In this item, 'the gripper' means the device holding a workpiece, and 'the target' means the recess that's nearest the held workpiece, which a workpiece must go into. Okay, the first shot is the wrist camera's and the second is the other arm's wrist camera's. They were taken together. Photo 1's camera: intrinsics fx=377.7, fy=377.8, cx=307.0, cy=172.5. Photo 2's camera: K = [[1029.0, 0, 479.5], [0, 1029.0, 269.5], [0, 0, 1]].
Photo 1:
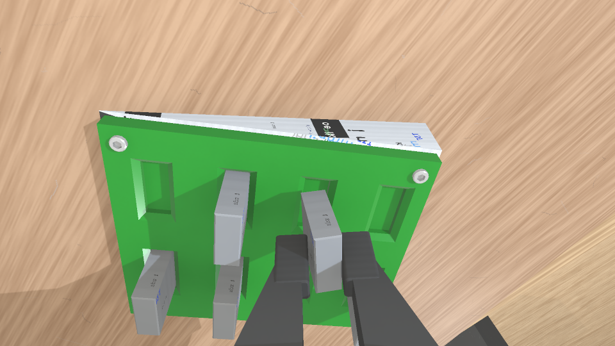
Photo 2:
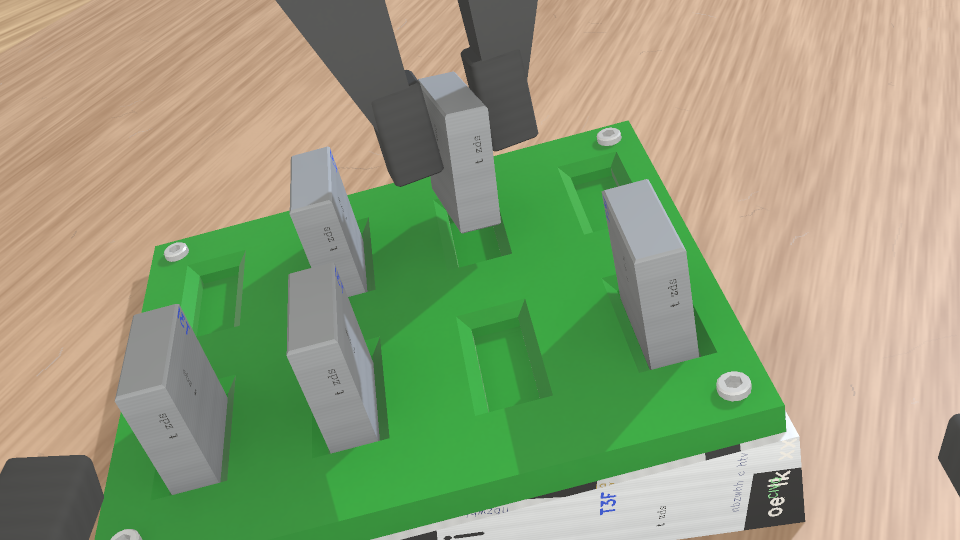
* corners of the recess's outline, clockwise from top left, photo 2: (444, 202), (484, 191), (500, 250), (456, 261)
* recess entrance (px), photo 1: (313, 207)
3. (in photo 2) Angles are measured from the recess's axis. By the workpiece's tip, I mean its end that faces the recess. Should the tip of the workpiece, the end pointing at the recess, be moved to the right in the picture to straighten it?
Yes
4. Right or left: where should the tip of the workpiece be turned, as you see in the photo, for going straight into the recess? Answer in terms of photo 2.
right
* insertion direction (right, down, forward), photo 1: [-0.03, -0.56, 0.83]
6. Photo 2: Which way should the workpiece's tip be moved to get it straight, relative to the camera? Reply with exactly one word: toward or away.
away
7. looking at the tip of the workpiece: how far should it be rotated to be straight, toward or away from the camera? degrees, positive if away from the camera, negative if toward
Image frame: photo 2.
+5.2°
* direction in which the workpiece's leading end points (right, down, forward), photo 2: [0.11, 0.85, 0.52]
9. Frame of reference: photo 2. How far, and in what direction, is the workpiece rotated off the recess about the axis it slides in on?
10.4 degrees counterclockwise
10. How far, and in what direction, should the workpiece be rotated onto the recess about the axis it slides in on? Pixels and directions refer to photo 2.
10.4 degrees clockwise
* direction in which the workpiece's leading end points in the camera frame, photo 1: [-0.16, -0.49, 0.86]
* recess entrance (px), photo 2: (470, 225)
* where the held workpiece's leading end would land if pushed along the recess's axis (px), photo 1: (313, 207)
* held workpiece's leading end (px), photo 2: (465, 207)
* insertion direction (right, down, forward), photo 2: [0.22, 0.77, 0.60]
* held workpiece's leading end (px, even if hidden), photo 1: (313, 216)
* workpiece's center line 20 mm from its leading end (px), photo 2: (452, 109)
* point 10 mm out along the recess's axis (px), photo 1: (314, 228)
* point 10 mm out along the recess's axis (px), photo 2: (459, 182)
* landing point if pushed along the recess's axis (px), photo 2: (470, 225)
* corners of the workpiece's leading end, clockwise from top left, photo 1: (301, 193), (323, 190), (324, 237), (304, 240)
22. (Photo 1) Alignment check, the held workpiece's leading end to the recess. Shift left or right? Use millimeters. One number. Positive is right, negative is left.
0.1
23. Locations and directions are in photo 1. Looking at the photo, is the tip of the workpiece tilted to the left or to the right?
To the left.
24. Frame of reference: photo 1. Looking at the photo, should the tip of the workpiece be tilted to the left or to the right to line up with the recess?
To the right.
